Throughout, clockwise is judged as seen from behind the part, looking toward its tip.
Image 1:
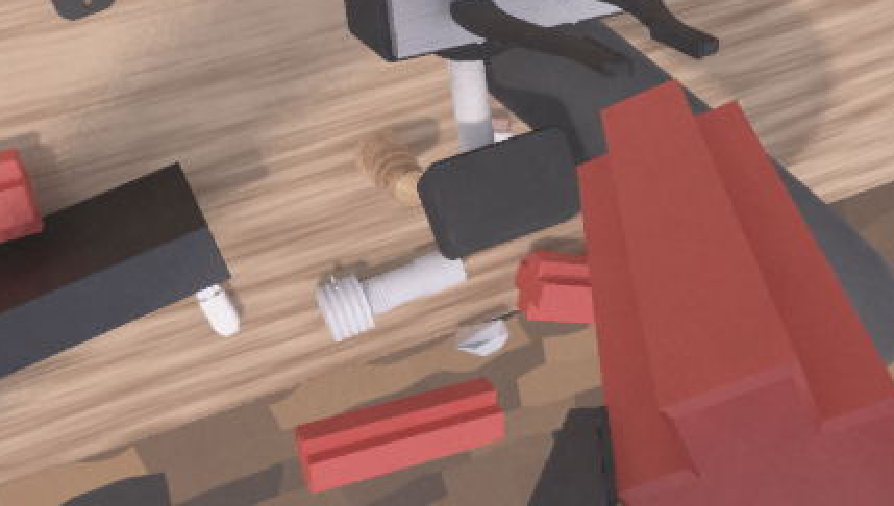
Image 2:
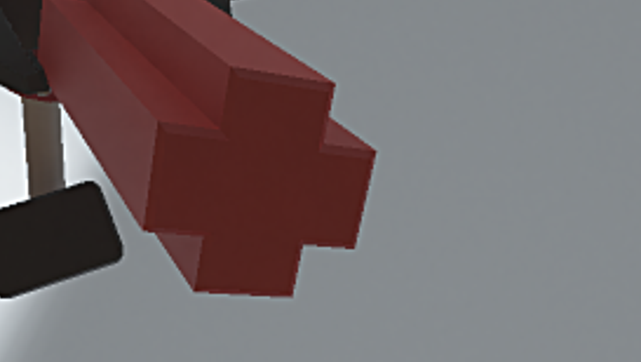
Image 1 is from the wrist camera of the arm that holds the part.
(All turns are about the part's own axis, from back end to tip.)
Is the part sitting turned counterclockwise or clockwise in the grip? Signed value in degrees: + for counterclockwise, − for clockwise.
23

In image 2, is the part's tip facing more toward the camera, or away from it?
Toward

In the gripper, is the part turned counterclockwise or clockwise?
Counterclockwise
